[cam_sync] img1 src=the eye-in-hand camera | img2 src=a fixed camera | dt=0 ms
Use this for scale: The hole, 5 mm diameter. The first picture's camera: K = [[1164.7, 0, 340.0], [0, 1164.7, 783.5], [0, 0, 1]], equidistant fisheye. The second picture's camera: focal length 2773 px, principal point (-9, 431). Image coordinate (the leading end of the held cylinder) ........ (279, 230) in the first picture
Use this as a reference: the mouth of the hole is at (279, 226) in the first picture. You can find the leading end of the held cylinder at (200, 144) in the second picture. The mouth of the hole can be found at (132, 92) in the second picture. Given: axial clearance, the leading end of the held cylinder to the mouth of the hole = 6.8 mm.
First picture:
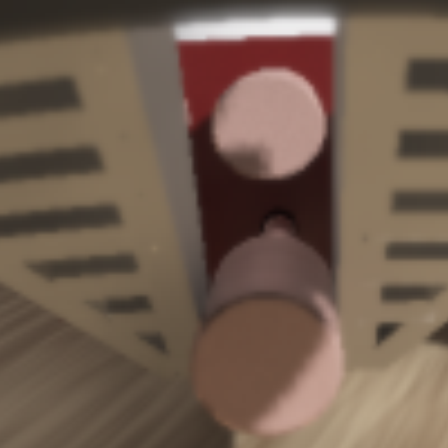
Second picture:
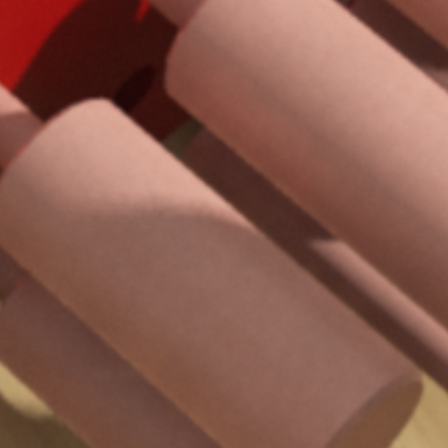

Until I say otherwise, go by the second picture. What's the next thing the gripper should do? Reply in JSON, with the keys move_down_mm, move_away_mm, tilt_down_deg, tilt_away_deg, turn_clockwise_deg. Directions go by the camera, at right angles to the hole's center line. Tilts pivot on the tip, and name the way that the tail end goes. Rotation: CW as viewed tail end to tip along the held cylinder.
{"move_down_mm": 0.3, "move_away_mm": 0.3, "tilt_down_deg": 0, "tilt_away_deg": 0, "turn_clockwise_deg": 0}
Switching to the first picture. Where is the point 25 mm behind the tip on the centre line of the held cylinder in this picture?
(275, 265)
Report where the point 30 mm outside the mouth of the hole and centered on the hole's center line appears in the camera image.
(274, 266)
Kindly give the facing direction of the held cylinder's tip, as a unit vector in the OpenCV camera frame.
[-0.03, -0.59, 0.81]
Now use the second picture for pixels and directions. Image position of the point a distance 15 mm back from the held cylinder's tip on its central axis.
(352, 274)
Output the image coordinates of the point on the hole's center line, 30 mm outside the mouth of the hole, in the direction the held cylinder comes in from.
(436, 352)
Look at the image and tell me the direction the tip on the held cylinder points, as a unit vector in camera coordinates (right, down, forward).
[-0.69, -0.64, 0.33]
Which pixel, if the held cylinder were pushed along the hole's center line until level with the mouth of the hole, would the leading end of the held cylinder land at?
(134, 87)
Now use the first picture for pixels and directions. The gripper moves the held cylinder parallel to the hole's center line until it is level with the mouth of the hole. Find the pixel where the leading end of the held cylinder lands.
(280, 223)
